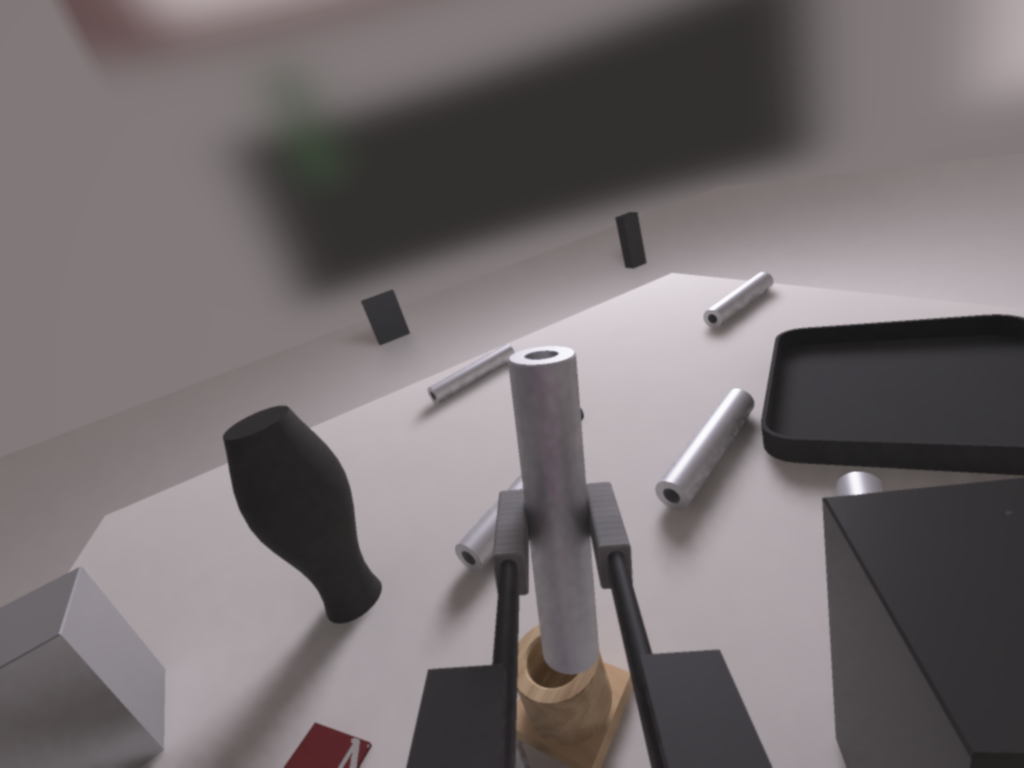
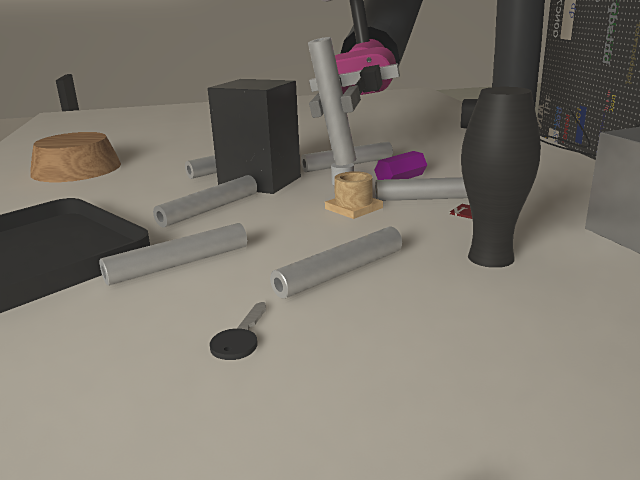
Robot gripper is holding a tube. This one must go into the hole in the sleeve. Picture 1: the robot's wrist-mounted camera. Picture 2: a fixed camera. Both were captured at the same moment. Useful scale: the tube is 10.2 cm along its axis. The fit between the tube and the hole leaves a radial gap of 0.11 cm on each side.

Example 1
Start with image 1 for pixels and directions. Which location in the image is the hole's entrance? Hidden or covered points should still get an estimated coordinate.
(554, 657)
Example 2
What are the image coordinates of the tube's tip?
(570, 649)
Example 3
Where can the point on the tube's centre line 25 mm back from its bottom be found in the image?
(564, 587)
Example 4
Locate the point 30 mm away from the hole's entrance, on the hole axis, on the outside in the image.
(532, 597)
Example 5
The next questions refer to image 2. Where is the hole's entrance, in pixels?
(353, 176)
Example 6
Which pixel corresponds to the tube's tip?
(345, 161)
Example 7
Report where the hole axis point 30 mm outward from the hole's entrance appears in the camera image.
(352, 142)
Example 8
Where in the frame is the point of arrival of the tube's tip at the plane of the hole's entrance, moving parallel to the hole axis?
(345, 173)
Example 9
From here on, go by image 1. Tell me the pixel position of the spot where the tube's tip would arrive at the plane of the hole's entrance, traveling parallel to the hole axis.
(578, 672)
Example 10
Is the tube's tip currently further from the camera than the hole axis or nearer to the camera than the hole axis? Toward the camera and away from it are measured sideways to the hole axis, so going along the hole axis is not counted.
Nearer
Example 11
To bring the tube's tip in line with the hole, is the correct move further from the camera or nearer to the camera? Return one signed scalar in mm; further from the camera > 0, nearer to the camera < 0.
8.8
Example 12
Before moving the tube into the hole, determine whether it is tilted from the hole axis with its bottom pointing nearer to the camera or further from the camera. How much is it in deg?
4 degrees nearer
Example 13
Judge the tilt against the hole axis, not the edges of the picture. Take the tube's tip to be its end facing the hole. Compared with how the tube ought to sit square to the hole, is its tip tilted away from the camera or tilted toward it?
Toward it
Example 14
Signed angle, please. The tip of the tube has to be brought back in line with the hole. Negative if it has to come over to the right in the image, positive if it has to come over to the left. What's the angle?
-11°
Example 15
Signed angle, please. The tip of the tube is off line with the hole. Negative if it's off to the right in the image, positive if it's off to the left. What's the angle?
11°
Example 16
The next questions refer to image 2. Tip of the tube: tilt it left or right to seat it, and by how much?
Left by 11°
